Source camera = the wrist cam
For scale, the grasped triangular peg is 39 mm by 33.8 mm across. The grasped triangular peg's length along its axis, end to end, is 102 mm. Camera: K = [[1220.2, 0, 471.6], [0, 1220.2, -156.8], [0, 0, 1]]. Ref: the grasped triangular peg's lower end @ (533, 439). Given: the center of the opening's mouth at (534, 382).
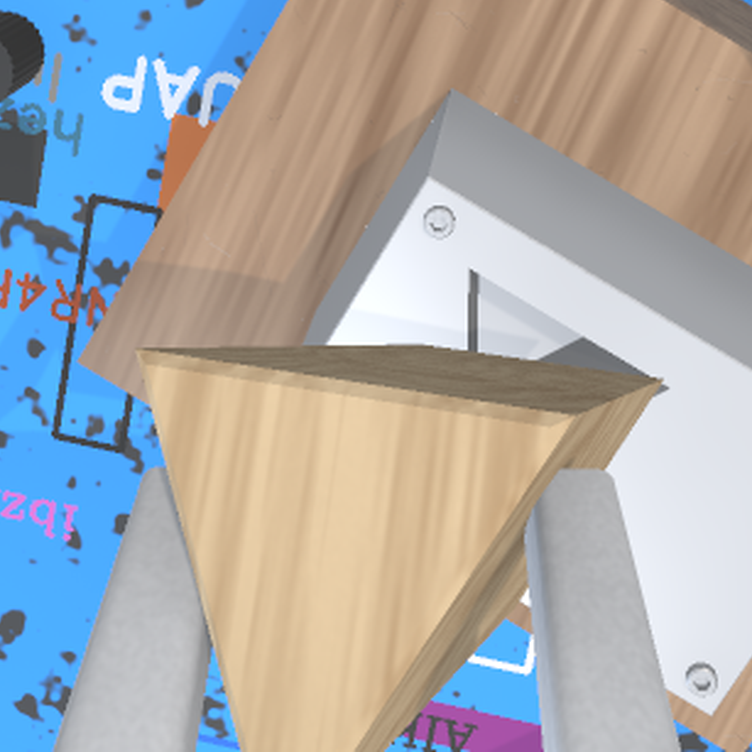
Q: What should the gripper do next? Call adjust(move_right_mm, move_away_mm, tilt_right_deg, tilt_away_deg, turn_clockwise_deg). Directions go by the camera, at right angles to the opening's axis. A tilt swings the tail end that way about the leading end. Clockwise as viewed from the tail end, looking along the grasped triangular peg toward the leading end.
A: adjust(0.0, 0.0, 10, 27, 27)
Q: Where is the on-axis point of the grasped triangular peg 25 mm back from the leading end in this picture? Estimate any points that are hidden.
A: (502, 452)
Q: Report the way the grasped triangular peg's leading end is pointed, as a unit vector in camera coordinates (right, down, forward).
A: [0.21, 0.37, 0.91]
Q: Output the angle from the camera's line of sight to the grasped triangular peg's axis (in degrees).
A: 10
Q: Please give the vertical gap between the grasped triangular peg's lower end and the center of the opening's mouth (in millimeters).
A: 16.4
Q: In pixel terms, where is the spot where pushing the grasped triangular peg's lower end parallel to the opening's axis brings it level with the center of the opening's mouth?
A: (534, 382)
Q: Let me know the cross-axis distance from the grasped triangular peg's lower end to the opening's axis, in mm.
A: 0.0
